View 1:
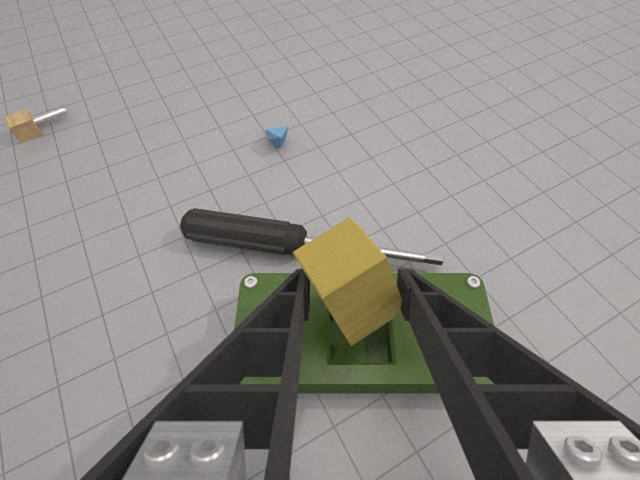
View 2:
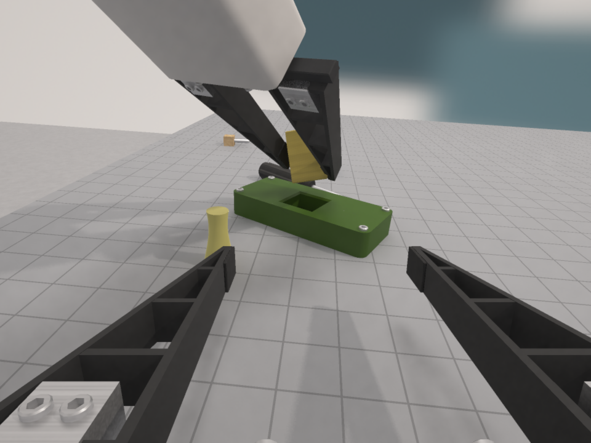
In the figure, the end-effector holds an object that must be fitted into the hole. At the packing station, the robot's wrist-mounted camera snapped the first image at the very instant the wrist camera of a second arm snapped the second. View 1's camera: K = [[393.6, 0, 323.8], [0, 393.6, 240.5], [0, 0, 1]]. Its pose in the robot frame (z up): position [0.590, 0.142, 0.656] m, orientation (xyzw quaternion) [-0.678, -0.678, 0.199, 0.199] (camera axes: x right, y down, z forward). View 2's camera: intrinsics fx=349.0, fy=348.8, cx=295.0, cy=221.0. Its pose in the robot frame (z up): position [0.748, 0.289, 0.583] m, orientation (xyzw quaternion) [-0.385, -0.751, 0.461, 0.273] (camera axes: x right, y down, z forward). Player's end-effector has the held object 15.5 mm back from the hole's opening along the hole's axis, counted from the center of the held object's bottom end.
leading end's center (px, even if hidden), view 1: [362, 306]
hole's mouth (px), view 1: [360, 331]
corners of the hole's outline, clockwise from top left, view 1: [329, 303], [387, 303], [392, 361], [330, 361]
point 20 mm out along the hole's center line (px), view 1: [363, 314]
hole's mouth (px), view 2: [305, 200]
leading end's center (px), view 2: [310, 180]
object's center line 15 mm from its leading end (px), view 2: [308, 161]
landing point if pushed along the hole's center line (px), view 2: [309, 198]
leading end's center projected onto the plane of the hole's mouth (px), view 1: [360, 319]
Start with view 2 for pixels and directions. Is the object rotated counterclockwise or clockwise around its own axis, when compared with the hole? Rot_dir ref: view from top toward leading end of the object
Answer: counterclockwise
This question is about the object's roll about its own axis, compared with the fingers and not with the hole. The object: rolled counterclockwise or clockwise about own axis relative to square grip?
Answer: counterclockwise
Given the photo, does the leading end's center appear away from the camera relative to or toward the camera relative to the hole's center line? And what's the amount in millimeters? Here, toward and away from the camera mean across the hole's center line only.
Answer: 4.7 mm away
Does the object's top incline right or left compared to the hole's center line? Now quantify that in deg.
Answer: 12.0° left
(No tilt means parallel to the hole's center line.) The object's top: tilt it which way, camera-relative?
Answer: Toward the camera.
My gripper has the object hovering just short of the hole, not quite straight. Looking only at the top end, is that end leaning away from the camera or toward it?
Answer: Away from the camera.
